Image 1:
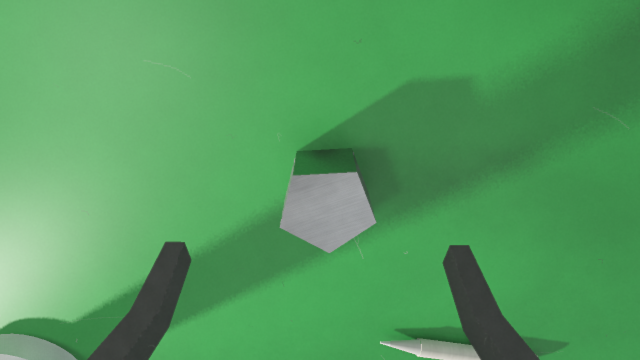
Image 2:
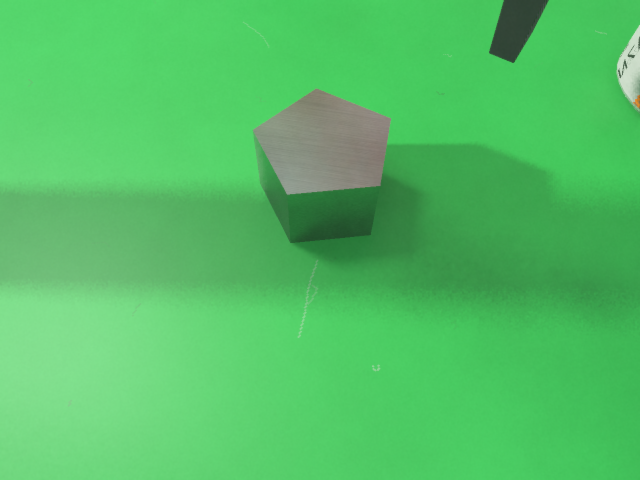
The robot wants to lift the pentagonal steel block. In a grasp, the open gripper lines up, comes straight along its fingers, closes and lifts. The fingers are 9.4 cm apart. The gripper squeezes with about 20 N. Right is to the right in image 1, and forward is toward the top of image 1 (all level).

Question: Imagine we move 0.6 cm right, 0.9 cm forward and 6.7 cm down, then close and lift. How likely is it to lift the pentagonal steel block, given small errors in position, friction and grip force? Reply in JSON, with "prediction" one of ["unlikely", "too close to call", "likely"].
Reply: {"prediction": "too close to call"}
